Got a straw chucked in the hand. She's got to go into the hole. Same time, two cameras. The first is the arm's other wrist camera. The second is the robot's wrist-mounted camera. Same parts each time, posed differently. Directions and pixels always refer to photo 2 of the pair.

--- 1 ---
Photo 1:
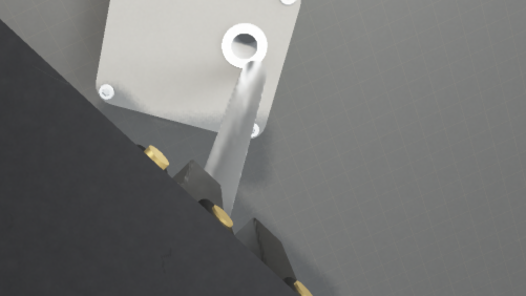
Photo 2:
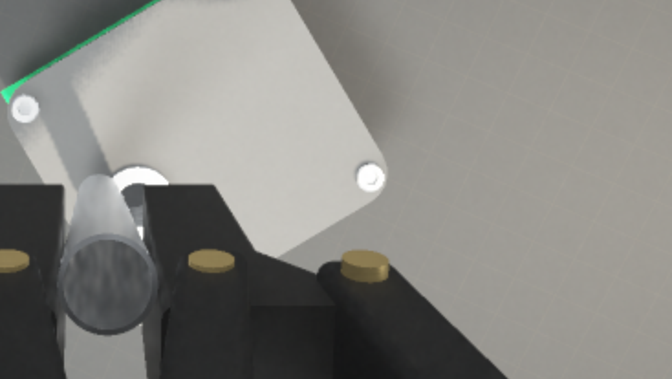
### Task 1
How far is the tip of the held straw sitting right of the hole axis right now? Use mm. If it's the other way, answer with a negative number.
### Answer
-10

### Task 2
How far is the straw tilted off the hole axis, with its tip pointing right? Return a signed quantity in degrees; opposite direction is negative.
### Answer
0

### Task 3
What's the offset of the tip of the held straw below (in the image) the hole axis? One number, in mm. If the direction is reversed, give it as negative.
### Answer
-3

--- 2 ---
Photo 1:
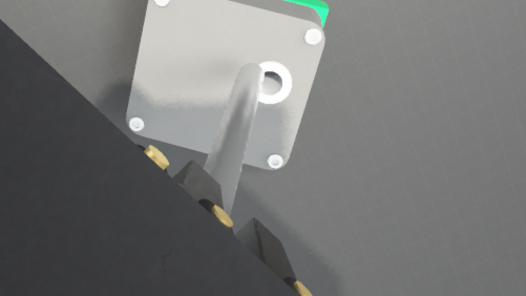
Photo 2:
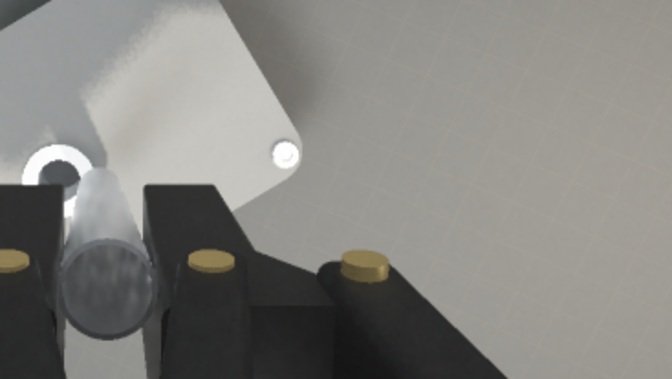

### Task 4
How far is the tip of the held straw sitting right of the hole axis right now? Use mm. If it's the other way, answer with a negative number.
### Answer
+10

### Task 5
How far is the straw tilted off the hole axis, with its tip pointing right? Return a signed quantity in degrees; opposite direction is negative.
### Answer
0

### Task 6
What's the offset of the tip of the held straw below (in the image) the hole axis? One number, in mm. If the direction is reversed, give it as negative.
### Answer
0

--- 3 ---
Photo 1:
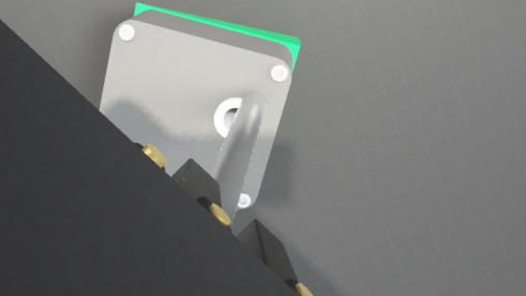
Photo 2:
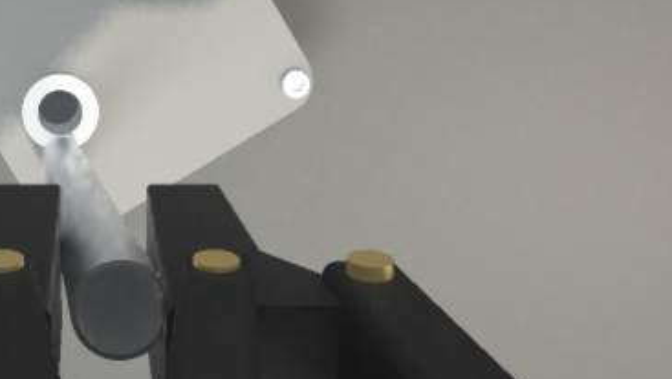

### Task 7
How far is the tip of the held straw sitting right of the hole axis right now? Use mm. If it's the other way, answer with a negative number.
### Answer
0

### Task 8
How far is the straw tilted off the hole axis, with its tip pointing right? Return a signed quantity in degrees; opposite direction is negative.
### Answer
-1

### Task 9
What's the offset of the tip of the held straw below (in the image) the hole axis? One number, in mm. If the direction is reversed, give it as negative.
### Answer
+11
